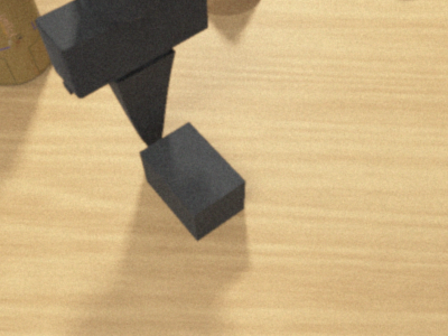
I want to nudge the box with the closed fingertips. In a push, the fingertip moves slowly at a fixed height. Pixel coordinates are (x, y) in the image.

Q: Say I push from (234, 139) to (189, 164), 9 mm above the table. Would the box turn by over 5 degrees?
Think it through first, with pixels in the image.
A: In the image, it goes mostly left.
The center of mass is at (193, 181). Projected to the push's height, it's at (194, 189).
The push's line passes above the center of mass.
Pushing left, above the center of mass, turns it counterclockwise.
Answer: Yes
